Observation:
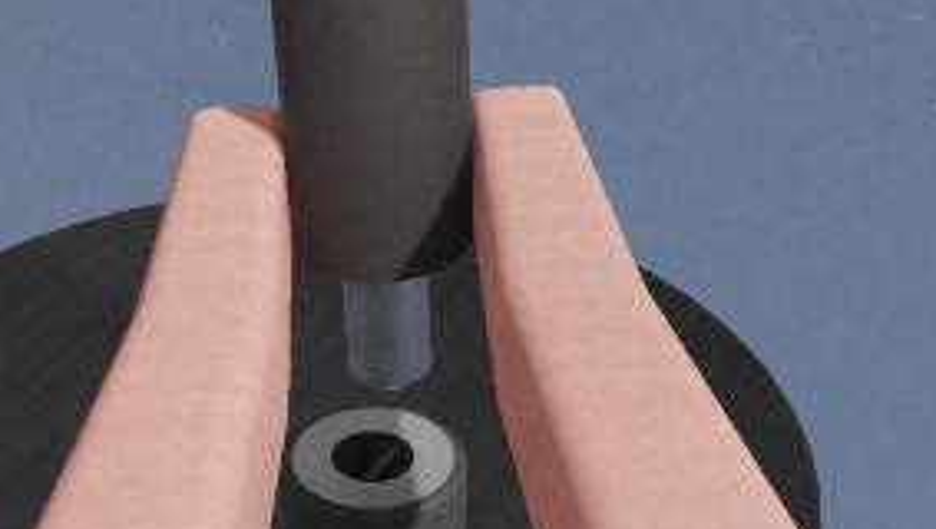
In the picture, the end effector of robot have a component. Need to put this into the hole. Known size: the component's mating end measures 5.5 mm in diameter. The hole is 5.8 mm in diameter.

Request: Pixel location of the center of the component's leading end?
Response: (390, 372)

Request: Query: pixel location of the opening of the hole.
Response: (372, 456)

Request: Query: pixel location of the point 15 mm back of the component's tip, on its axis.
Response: (379, 178)

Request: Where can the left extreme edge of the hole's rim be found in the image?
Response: (330, 456)

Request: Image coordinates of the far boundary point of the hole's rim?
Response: (372, 431)

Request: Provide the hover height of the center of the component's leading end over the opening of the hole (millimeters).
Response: 6.3

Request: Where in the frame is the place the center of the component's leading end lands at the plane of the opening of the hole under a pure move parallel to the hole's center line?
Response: (390, 447)

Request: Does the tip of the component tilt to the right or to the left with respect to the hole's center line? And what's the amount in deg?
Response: 2° right

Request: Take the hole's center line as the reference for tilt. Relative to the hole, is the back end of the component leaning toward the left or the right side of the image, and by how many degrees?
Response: Toward the left side, 2 degrees

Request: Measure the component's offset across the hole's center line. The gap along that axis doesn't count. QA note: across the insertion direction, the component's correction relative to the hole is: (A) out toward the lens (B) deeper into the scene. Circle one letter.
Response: A

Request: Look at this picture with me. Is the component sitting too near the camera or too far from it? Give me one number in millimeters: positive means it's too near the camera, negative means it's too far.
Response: -1.0 mm
